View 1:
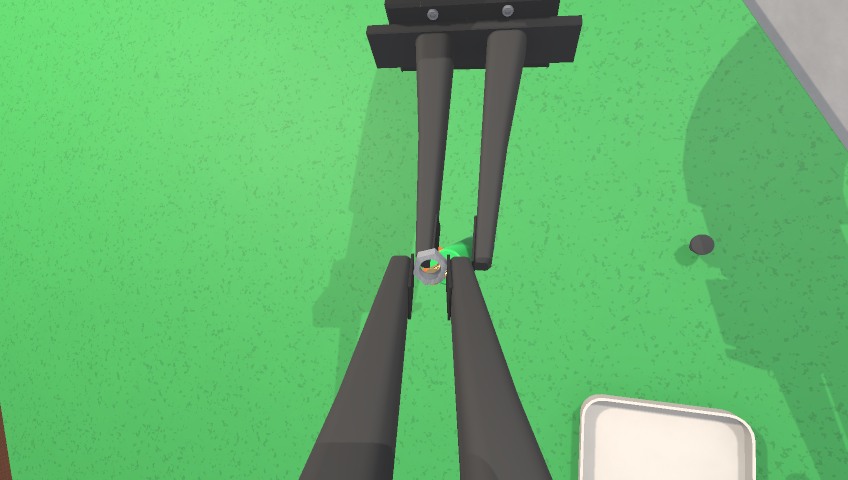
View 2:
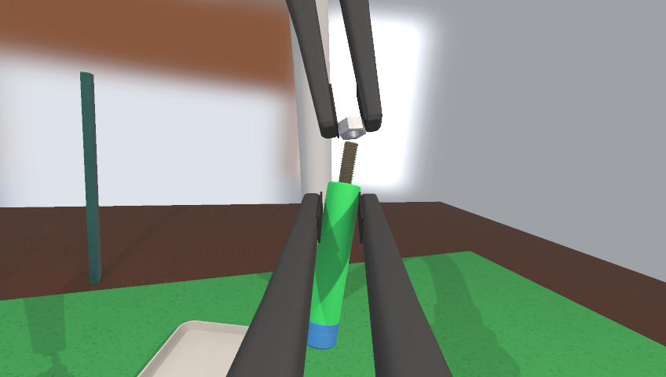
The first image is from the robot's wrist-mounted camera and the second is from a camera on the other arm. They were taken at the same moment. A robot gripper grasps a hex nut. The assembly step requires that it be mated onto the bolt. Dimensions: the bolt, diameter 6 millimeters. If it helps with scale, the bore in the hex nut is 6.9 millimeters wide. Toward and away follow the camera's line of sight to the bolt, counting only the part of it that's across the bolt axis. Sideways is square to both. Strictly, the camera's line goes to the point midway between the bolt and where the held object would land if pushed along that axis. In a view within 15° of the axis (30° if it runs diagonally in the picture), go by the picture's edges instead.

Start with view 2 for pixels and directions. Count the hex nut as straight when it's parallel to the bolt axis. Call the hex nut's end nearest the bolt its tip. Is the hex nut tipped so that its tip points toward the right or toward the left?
Its tip points toward the right.
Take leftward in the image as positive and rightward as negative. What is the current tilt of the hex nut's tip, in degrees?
-18°
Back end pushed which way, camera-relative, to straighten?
Toward the camera.
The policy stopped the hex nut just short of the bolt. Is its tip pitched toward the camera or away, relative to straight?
Its tip is pitched toward the camera.
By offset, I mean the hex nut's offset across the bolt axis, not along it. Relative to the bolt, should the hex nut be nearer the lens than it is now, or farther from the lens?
Farther
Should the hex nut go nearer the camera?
No
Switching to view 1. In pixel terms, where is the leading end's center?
(430, 263)
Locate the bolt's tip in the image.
(432, 276)
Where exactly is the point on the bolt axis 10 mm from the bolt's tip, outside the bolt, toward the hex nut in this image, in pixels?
(421, 283)
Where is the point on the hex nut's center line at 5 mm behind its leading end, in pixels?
(430, 269)
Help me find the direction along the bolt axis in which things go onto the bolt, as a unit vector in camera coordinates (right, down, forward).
[0.32, -0.12, 0.94]
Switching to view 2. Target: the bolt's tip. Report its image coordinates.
(351, 143)
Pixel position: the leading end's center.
(352, 134)
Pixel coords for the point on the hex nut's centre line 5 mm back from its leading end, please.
(350, 123)
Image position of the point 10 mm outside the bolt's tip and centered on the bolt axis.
(355, 118)
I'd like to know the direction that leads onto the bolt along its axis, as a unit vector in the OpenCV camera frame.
[-0.16, 0.99, -0.05]
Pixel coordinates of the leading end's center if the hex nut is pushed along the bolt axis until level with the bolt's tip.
(351, 140)
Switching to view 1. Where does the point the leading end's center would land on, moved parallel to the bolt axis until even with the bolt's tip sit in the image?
(432, 262)
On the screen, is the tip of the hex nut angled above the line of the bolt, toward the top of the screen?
Yes
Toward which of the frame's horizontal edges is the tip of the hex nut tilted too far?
Toward the top edge
